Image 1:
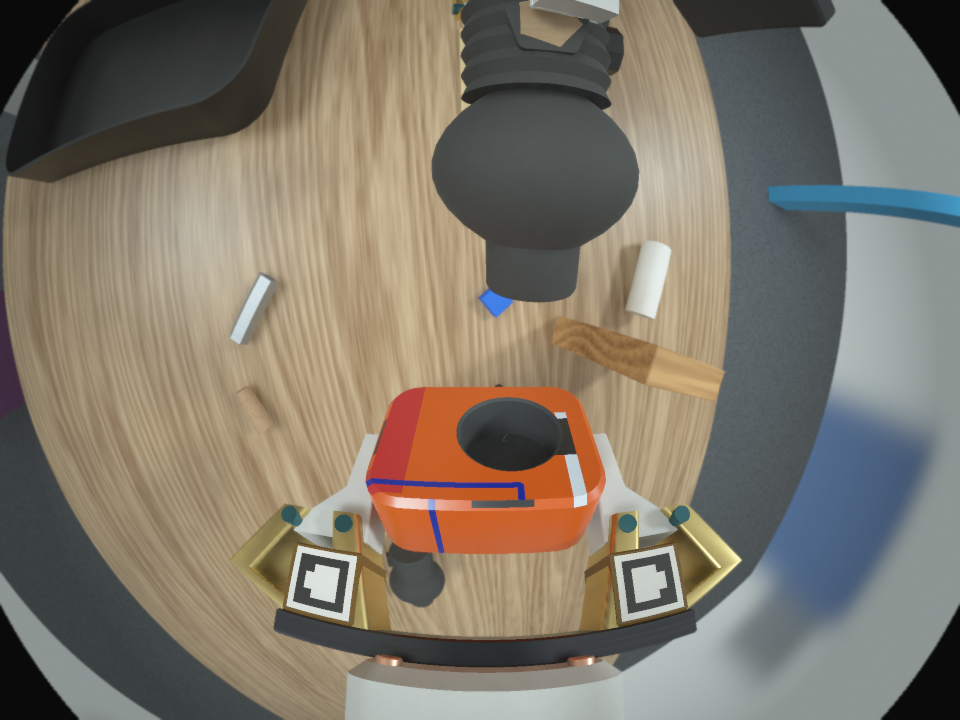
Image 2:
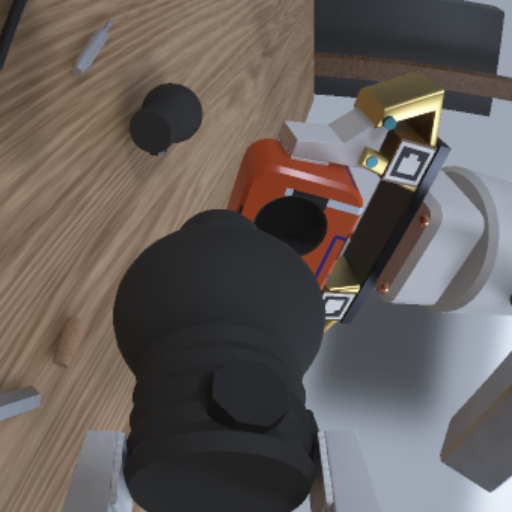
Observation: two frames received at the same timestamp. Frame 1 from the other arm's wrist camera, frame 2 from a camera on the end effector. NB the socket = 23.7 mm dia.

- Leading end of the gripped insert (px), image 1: (530,285)
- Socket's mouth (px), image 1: (509,430)
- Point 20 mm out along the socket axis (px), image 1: (513,357)
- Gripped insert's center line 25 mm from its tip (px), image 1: (535,189)
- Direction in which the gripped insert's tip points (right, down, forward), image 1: [0.01, 0.84, 0.54]
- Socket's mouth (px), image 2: (289,228)
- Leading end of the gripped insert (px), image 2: (218,243)
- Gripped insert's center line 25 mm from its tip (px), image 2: (219,307)
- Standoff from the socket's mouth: 26 mm
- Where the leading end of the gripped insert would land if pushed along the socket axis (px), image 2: (219,194)
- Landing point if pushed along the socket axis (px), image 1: (525,369)
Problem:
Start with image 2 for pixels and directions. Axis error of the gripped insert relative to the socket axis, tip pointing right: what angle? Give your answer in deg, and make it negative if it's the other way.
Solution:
-1
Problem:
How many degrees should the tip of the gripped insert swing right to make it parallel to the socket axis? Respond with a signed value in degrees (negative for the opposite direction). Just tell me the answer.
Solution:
1
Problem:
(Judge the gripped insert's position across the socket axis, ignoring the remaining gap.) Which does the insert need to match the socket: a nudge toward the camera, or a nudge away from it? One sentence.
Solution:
It needs a nudge away from the camera.
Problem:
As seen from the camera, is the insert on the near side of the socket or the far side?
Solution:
near
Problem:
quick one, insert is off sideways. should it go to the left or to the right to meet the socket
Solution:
to the right
